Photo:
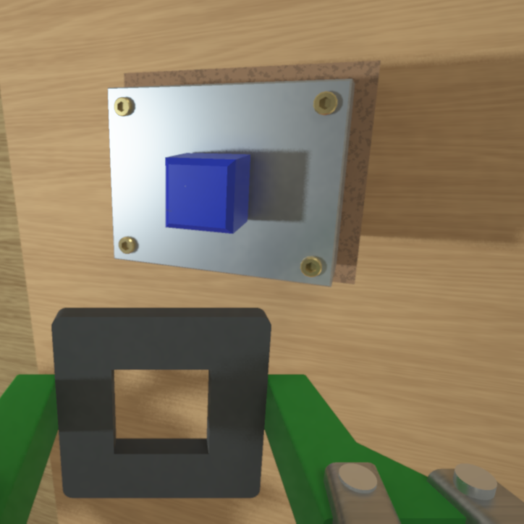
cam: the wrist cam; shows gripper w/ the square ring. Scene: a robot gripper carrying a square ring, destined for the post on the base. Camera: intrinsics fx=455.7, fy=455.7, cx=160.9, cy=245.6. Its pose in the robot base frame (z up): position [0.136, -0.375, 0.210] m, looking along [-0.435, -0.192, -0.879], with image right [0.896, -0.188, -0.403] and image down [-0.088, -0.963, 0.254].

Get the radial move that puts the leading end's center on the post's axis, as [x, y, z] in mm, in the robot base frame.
[3.0, 36.1, 0.0]
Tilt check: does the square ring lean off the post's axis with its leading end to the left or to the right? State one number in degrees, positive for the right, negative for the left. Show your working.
Leading end at (161, 398)
10 mm back along its center line: (161, 431)
If it were straight, that would be at (139, 428)
The difference has a component of 20.9 px to the right
At about 5.2 px/mm, that's 20.9 / 5.2 = 4.0 mm
Its rear end leans asin(4.0 / 10) = 24° that way, so its leading end points to the left
So: -24
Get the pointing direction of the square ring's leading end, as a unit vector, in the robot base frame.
[-0.40, 0.07, -0.92]
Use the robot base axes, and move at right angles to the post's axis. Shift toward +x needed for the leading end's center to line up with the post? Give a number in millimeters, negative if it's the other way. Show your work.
Move to the right ≈ -4.5 mm, along [0.98, -0.21, 0.00]
Move toward the bottom of the picture ≈ -35.9 mm, along [-0.21, -0.98, 0.00]
x: -4.5 × 0.98 + -35.9 × -0.21 = 3.1 mm
So: 3.1
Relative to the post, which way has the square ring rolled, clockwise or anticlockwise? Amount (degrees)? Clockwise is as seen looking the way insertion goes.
0 degrees
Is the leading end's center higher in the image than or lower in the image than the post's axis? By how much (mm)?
35.9 mm lower
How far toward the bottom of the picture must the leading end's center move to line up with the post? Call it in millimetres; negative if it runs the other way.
-35.9
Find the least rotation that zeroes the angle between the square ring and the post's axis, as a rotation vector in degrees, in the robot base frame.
[-4, -23, 0]
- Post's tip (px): (196, 196)
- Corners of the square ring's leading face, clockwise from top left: (56, 306), (266, 306), (255, 480), (67, 480)
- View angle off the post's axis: 22 degrees
